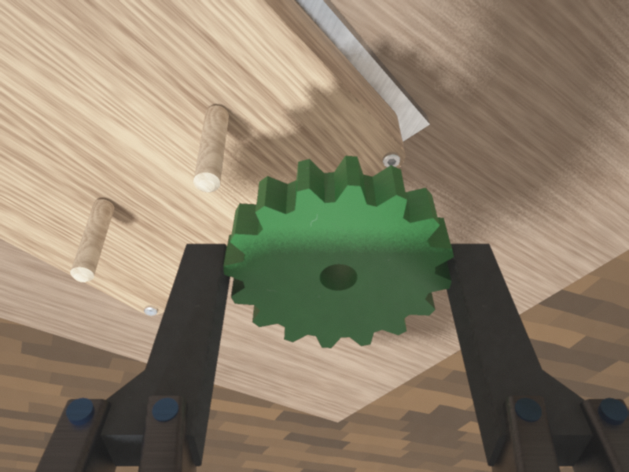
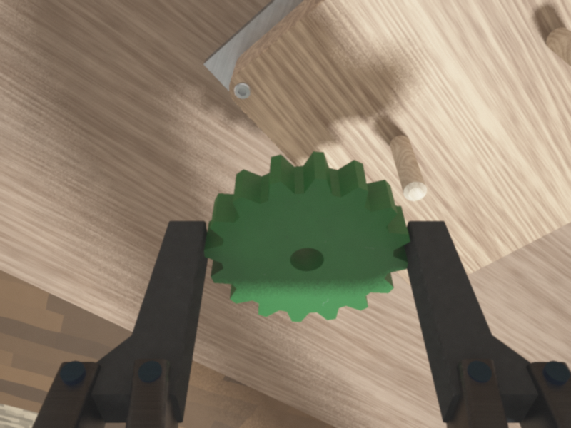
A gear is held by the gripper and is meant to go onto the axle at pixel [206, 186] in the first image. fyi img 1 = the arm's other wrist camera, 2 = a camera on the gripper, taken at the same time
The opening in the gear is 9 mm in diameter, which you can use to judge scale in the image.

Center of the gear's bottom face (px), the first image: (337, 246)
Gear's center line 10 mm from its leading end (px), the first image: (338, 274)
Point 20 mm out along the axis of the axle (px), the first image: (198, 240)
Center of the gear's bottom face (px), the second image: (305, 231)
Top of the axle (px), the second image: (415, 193)
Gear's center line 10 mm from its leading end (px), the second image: (306, 257)
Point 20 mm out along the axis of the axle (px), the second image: (428, 233)
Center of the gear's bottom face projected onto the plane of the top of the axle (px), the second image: (305, 188)
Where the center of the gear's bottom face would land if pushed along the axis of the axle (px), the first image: (332, 187)
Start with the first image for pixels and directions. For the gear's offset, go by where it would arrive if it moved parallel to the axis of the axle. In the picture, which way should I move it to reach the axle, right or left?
left
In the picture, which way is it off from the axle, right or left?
right
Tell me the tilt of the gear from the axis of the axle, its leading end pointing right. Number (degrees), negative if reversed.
2
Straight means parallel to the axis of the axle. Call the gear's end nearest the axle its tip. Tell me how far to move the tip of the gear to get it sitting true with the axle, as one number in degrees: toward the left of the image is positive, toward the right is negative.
2°
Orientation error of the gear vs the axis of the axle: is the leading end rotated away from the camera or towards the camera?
Away
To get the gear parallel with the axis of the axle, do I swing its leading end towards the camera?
Yes
